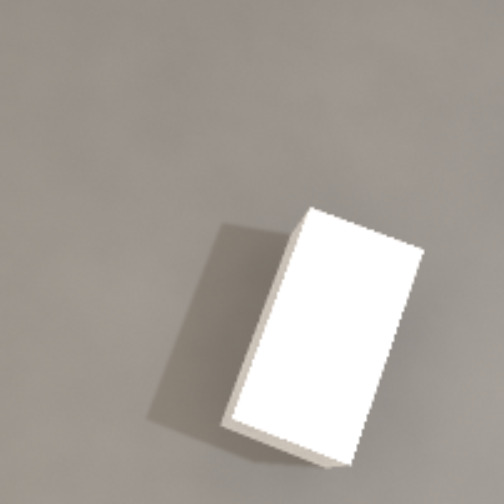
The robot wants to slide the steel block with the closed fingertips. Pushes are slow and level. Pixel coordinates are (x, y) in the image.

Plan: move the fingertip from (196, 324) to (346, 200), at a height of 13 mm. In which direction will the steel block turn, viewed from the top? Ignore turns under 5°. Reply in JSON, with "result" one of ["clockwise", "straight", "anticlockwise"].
{"result": "clockwise"}

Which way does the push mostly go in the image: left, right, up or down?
right
